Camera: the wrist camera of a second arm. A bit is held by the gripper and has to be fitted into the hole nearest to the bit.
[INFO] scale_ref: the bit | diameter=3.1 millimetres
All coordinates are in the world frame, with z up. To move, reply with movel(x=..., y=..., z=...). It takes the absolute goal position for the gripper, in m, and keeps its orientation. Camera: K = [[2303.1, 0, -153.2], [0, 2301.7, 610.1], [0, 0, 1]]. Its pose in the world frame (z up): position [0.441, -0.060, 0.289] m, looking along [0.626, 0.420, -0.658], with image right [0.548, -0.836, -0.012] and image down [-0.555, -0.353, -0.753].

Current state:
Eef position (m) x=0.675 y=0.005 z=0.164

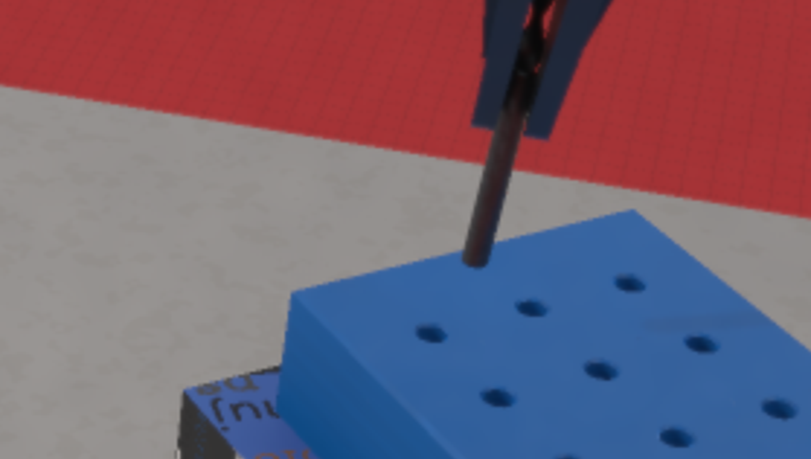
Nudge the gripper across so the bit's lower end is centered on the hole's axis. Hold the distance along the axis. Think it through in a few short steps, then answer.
Now at x=0.675 y=0.005 z=0.164
Move by x=-0.001 y=0.003 z=0.000
x: 0.675 - 0.001 = 0.674
y: 0.005 + 0.003 = 0.008
z: 0.164 + 0.000 = 0.164
Final answer: movel(x=0.674, y=0.008, z=0.164)
